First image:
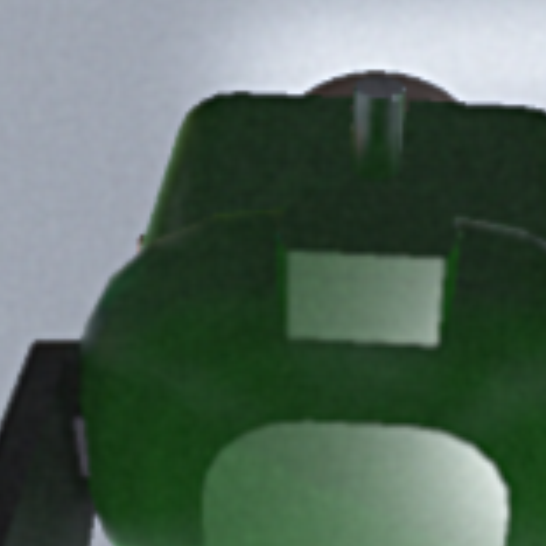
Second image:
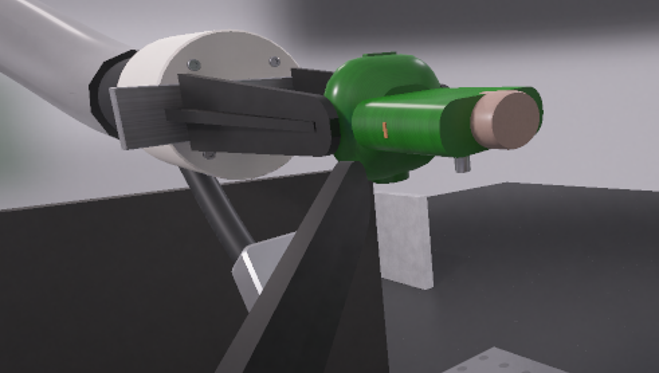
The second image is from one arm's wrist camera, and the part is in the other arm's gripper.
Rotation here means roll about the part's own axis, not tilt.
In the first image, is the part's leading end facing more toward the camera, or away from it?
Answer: away
